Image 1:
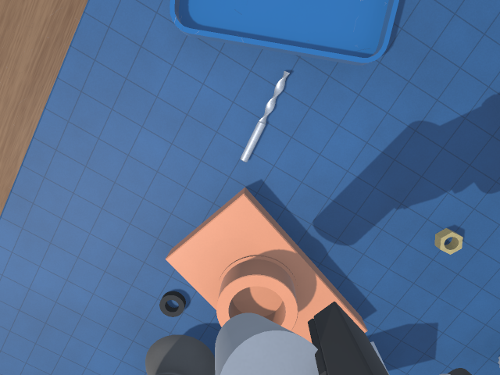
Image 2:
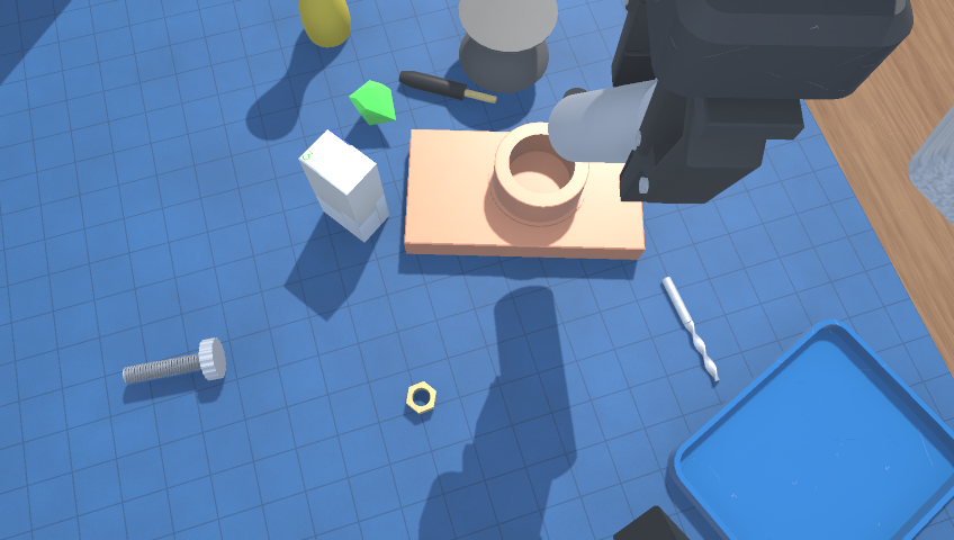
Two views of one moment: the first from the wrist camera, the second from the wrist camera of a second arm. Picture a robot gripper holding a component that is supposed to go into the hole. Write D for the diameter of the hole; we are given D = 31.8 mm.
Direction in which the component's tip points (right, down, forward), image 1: [-0.10, 0.30, 0.95]
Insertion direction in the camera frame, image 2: [-0.02, 0.32, 0.95]
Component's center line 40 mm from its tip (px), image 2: (629, 124)
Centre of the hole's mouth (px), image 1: (257, 311)
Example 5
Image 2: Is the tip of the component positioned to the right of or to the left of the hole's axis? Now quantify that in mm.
Right, 11.5 mm
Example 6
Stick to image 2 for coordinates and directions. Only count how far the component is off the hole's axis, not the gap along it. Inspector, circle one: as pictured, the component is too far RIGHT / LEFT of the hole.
Right
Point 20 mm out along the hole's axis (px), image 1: (256, 336)
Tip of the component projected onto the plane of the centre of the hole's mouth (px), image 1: (250, 294)
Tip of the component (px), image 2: (578, 128)
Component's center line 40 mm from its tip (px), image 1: (260, 369)
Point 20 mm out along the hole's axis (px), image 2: (547, 142)
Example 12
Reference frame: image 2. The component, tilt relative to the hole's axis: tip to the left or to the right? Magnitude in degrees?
Left, 25°
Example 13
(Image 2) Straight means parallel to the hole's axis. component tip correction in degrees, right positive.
25
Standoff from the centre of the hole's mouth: 40.6 mm
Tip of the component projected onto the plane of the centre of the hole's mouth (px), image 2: (564, 172)
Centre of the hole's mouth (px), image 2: (542, 163)
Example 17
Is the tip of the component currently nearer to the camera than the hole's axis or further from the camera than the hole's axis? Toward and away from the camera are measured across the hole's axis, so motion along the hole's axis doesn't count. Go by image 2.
Nearer
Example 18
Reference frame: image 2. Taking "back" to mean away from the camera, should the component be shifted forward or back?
back
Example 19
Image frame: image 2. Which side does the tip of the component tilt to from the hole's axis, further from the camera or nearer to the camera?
Further
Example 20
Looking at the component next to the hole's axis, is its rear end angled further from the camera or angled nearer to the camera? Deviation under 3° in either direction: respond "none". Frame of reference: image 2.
Nearer
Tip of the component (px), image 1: (248, 348)
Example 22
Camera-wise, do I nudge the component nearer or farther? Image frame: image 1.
farther
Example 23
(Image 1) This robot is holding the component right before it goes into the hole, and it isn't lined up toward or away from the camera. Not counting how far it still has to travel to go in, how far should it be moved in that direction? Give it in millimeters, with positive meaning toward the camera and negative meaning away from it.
-11.0 mm
